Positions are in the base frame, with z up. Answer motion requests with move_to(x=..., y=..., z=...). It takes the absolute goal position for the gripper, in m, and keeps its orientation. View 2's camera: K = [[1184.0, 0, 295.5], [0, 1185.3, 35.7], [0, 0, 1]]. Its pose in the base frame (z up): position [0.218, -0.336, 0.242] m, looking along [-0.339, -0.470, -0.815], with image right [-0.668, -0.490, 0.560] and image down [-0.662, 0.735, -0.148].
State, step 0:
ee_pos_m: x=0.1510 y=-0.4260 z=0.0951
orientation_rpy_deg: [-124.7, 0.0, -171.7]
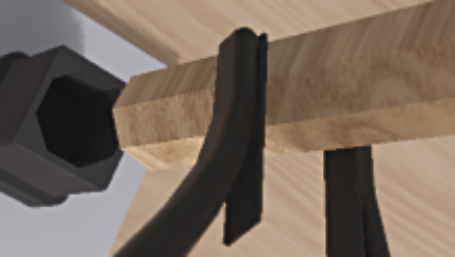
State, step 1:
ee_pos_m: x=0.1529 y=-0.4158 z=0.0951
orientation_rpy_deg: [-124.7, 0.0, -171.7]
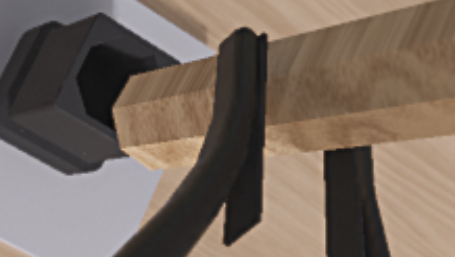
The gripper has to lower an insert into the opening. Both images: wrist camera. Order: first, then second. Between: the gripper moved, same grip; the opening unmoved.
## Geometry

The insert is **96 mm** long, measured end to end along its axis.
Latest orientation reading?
[-124.7, 0.0, -171.7]
